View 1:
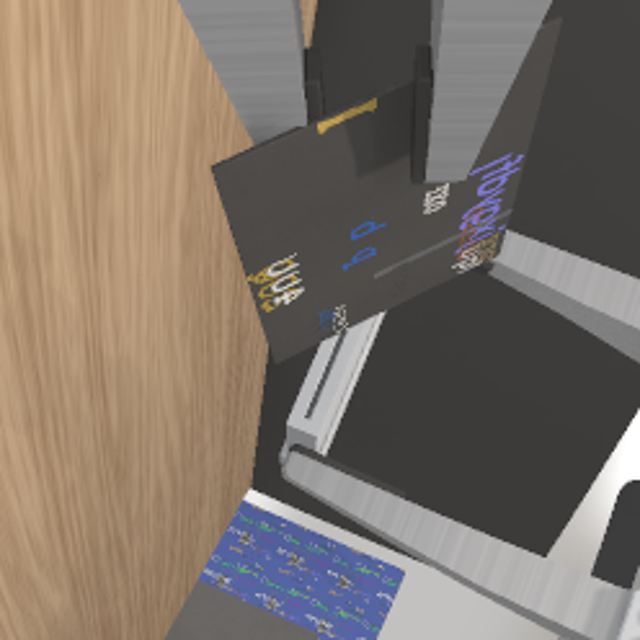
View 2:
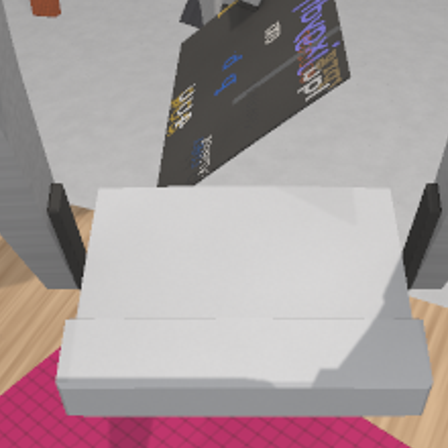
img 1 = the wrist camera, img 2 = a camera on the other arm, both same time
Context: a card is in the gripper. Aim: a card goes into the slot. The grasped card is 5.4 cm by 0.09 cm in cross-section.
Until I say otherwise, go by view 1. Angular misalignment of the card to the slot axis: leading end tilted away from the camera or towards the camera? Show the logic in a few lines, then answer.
If it were straight, the card would be seen about 18° from end-on
It's seen about 20° from end-on
Its tail end leans 20 - 18 = 2° away from the camera, so its leading end points towards the camera
=> towards
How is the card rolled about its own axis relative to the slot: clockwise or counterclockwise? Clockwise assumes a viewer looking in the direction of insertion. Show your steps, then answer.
Across its leading end, its midline runs from [280, 360] to [492, 256]
Matched to the slot, that would run from [343, 415] to [430, 206]
So it's rolled about 41° clockwise
=> clockwise
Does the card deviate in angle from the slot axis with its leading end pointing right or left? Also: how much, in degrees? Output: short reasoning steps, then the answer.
Leading end at [388, 307]
50 mm back along its center line: [391, 203]
If it were straight, that would be at [415, 216]
The difference has a component of 26.6 px left
At about 6.0 px/mm, that's 26.6 / 6.0 = 4.4 mm
Its tail end leans asin(4.4 / 50) = 5° that way, so its leading end points right
=> right, 5°
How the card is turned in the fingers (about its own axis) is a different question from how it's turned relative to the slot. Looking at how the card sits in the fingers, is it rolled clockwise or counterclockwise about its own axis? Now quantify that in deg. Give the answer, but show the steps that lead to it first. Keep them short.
Across its leading end, its midline runs from [280, 360] to [492, 256]
Square in the fingers, that would run from [269, 309] to [508, 304]
So it's rolled about 26° counterclockwise
=> counterclockwise, 26°
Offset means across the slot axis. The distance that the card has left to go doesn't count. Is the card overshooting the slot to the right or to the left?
right
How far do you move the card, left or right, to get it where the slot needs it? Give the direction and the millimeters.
7.3 mm left
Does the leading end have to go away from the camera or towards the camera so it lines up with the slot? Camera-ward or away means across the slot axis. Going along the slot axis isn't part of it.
away
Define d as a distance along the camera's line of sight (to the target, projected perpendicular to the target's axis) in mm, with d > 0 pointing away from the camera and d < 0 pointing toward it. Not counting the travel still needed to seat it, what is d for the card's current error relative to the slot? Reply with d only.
-0.9
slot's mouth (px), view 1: [354, 306]
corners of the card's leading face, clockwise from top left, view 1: [279, 358], [491, 254], [493, 258], [281, 361]
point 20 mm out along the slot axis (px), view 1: [360, 276]
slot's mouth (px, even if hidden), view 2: [244, 198]
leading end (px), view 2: [245, 147]
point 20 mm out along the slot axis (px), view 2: [244, 139]
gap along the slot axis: 8.0 mm
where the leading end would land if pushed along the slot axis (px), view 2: [245, 172]
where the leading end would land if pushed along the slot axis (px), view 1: [385, 318]
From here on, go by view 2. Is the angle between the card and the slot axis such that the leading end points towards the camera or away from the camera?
towards
